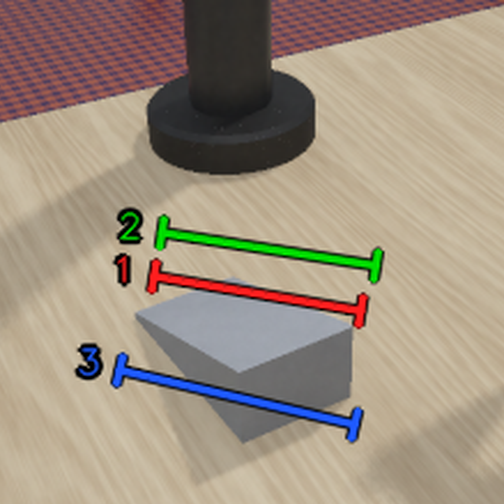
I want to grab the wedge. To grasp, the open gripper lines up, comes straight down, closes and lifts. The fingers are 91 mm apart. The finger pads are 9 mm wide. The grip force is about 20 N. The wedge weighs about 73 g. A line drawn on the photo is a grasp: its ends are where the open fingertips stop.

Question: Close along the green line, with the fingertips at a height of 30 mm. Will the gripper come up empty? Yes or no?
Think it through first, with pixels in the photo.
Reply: Open fingertips: (162, 232) and (375, 265)
Way in: clear.
Between the pads: nothing. They close 17 mm short of it.
Answer: Yes
